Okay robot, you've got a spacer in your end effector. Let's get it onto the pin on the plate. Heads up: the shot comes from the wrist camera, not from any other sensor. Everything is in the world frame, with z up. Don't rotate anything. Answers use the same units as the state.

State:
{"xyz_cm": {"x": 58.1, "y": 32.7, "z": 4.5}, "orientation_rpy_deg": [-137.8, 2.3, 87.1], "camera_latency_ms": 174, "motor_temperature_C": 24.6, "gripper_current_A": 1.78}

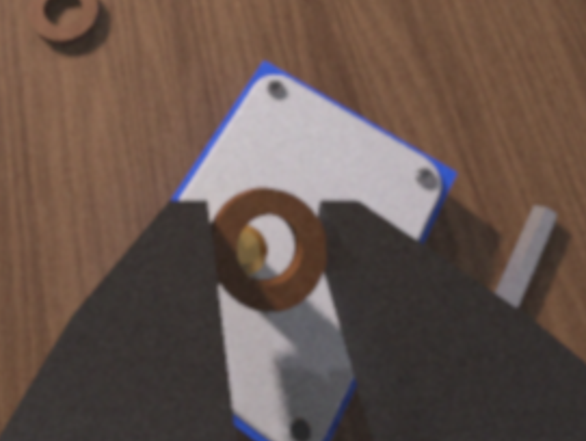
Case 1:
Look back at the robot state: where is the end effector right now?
{"x": 58.1, "y": 32.7, "z": 4.5}
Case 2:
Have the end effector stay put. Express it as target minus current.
{"x": 0.0, "y": 0.0, "z": 0.0}
